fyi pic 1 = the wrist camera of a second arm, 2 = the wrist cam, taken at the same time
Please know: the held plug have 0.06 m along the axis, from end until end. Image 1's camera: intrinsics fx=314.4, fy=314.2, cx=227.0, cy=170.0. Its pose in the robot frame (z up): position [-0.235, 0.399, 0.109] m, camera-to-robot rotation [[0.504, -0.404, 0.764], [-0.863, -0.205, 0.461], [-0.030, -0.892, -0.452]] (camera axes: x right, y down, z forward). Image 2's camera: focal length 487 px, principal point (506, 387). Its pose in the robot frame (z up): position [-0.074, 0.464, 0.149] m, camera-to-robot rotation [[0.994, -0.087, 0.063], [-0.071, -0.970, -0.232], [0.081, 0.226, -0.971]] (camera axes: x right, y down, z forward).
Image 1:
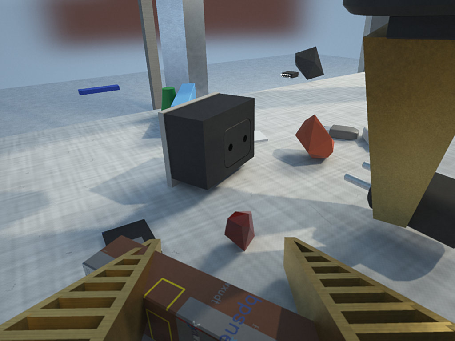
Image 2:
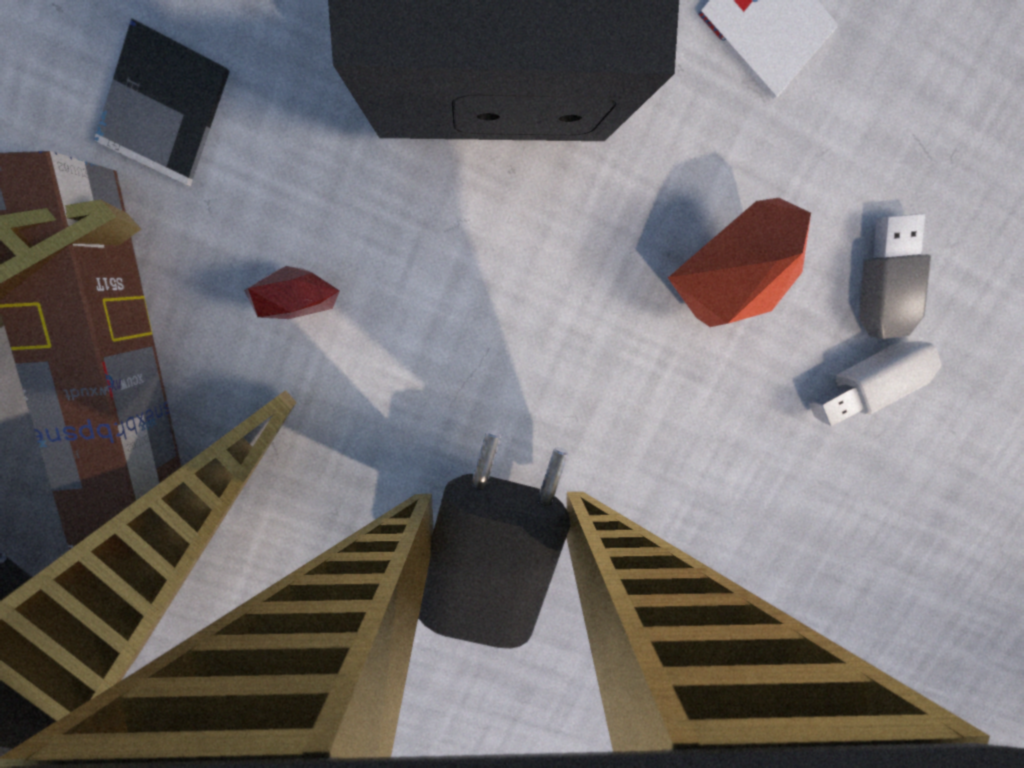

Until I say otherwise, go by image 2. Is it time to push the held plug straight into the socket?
No. Swing the held plug's back end 16° right and 2° towards the camera, pivoting on its tip. Roll it 4° clockwise, as seen from its back end. Move the held plug 1 mm towards the camera. Then slide it straight in.
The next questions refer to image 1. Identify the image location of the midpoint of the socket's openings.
(238, 142)
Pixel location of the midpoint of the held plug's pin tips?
(354, 170)
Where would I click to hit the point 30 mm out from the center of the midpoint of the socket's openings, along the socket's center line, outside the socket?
(277, 151)
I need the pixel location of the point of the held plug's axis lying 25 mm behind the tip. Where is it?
(398, 188)
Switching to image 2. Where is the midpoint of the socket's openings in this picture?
(529, 117)
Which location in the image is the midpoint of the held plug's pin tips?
(527, 441)
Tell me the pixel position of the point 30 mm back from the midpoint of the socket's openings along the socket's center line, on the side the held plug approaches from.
(529, 252)
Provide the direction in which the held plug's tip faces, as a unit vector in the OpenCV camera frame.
[0.27, -0.93, -0.26]
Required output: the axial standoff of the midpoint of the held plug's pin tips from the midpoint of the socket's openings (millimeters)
79
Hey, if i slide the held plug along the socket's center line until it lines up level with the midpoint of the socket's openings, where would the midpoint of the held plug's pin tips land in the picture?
(528, 119)
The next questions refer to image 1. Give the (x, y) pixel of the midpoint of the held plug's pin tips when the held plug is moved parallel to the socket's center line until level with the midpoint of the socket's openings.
(238, 144)
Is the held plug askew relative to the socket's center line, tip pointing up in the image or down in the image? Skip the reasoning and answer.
Up
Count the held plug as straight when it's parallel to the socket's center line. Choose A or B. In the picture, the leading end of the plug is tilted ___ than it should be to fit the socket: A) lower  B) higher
B
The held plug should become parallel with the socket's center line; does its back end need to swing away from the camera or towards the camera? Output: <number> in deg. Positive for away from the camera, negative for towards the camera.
12
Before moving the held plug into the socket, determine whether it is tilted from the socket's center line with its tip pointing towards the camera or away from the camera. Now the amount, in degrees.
12° away
